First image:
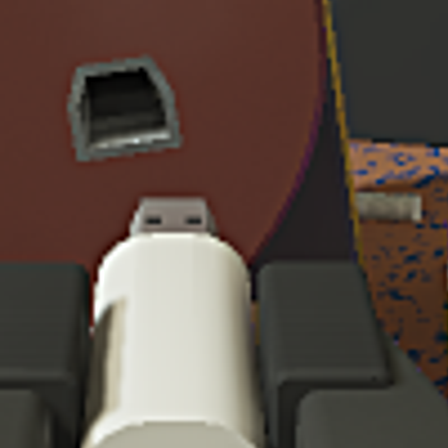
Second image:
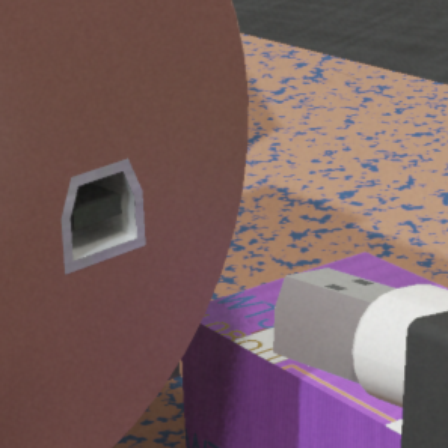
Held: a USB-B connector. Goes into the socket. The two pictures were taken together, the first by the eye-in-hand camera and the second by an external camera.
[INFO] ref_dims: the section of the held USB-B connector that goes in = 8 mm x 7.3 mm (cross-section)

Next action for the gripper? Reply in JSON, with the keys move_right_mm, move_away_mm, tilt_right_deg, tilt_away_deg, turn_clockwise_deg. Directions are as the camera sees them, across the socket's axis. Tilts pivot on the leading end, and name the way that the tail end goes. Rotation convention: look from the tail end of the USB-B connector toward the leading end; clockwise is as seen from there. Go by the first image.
{"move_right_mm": -5.1, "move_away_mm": -3.7, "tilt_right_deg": 1, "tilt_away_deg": 3, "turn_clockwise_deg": -9}
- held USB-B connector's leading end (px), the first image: (173, 236)
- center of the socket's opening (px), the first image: (121, 108)
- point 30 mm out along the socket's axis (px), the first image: (115, 226)
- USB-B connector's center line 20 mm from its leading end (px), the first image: (173, 324)
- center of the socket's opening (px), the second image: (102, 213)
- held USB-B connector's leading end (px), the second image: (303, 308)
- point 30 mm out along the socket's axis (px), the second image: (315, 296)
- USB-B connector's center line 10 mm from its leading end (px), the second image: (382, 334)
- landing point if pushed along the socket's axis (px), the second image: (137, 242)
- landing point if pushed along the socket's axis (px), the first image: (171, 142)
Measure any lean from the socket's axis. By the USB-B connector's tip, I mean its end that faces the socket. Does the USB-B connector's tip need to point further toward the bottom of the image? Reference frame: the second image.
No
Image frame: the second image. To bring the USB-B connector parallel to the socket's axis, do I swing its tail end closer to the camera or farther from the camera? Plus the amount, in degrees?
2° farther
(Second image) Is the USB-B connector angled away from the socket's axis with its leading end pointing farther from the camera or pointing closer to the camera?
farther
